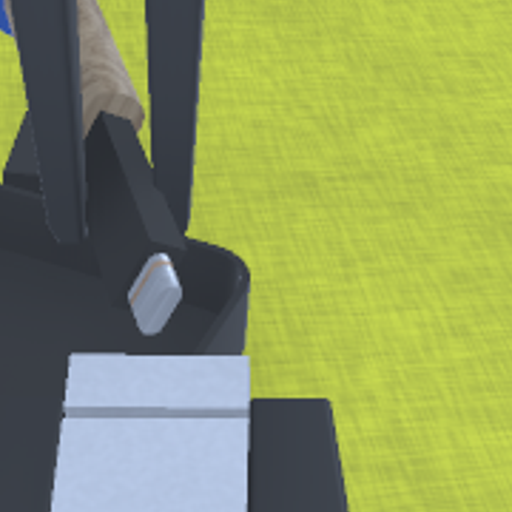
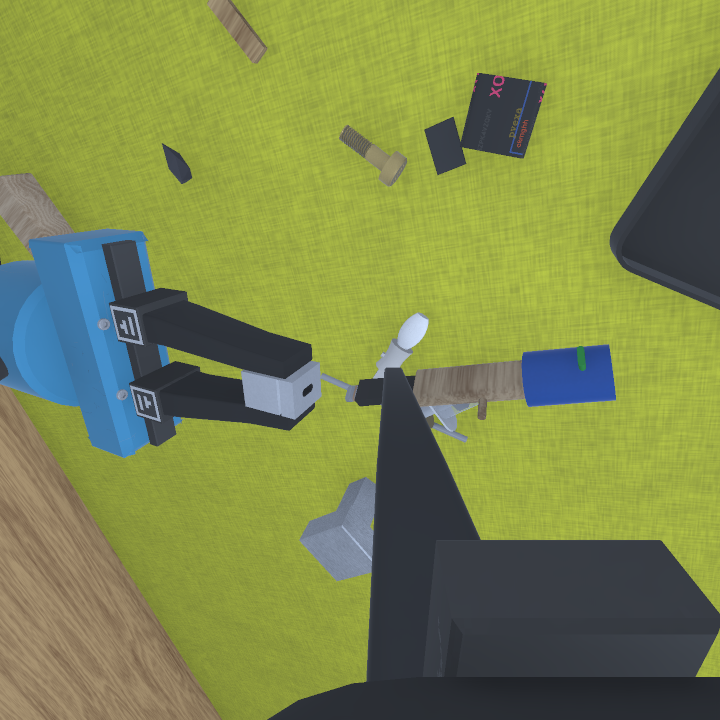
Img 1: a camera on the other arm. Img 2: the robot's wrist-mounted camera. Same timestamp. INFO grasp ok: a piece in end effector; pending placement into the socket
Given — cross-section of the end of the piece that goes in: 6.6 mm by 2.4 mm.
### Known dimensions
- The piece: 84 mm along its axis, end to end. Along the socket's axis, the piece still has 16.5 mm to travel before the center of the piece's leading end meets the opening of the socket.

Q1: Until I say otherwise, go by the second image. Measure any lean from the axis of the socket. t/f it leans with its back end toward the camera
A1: true

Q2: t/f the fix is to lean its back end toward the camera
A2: false

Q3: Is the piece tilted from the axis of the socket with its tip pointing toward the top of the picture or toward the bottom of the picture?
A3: down

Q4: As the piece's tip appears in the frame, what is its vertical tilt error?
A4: Tip tilted down

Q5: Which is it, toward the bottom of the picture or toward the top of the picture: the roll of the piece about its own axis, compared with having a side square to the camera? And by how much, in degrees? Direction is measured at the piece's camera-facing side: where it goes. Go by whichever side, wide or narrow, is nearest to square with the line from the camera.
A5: up, 35°

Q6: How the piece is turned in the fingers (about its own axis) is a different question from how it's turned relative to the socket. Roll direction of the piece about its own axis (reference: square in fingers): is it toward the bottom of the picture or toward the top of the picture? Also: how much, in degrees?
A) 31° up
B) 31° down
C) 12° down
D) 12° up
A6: B

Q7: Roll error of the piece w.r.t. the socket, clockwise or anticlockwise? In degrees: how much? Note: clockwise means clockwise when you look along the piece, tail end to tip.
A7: anticlockwise, 31°

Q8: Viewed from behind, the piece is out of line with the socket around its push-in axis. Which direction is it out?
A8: Counterclockwise

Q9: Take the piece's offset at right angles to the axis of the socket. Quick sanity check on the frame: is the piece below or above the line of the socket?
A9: Above

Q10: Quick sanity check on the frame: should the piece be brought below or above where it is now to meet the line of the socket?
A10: Below
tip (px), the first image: (161, 311)
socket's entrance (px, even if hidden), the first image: (166, 429)
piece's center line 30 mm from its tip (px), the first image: (95, 131)
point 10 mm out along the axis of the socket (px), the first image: (171, 348)
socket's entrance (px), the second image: (307, 390)
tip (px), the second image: (348, 393)
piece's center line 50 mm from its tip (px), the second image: (485, 382)
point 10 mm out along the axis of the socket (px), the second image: (330, 395)
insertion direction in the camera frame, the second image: [-0.90, -0.17, 0.39]
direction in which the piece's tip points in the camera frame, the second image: [-0.87, 0.11, 0.49]
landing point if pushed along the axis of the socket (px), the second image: (309, 385)
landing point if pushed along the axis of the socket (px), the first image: (151, 439)
